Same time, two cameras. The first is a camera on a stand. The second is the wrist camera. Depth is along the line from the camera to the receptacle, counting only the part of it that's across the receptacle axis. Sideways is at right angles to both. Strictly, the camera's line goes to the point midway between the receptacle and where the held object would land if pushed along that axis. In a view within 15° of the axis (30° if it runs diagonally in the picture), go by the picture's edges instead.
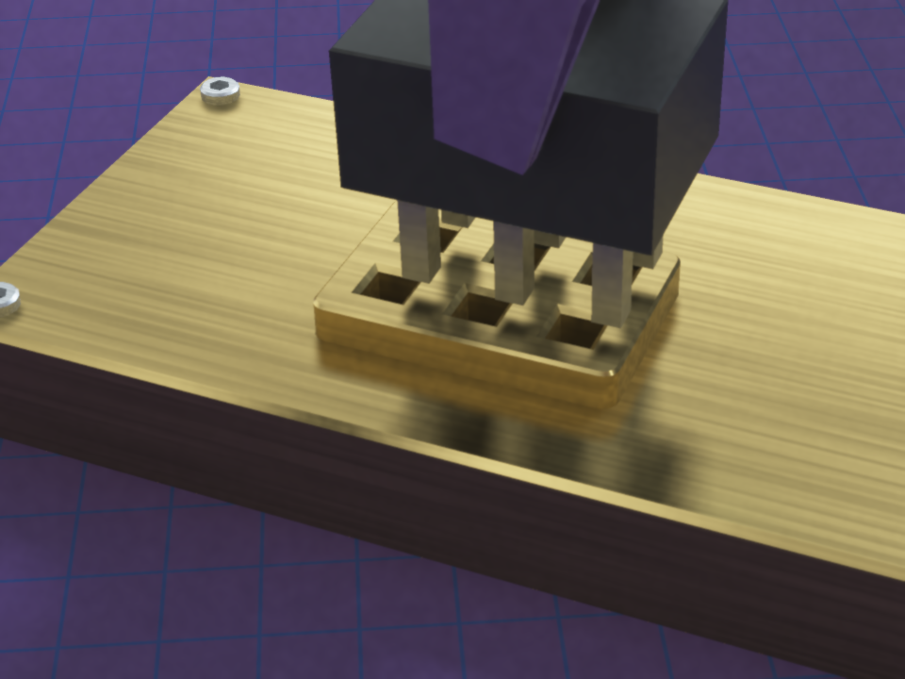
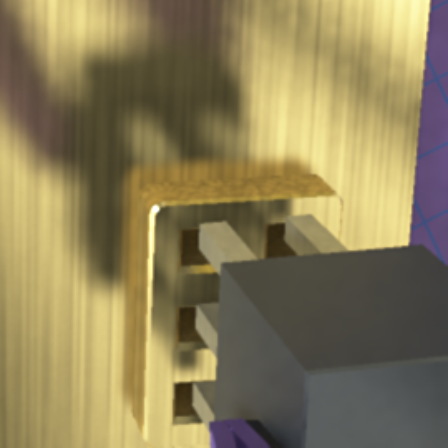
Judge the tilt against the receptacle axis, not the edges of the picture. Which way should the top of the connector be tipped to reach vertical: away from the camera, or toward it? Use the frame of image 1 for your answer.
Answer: away
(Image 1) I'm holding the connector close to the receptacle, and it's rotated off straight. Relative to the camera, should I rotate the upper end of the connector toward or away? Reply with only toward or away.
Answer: away
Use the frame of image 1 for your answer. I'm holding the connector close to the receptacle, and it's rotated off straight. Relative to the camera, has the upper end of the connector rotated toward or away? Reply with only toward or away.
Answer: toward
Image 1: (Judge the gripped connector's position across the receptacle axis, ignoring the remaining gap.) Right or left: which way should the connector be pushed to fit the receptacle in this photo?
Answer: It should be pushed to the left.
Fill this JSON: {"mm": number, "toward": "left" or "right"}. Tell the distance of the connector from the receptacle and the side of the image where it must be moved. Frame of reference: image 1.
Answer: {"mm": 4.1, "toward": "left"}
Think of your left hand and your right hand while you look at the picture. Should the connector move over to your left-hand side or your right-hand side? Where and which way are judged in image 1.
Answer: It should move over to the left-hand side.
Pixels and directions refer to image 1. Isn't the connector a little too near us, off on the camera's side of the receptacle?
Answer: Yes
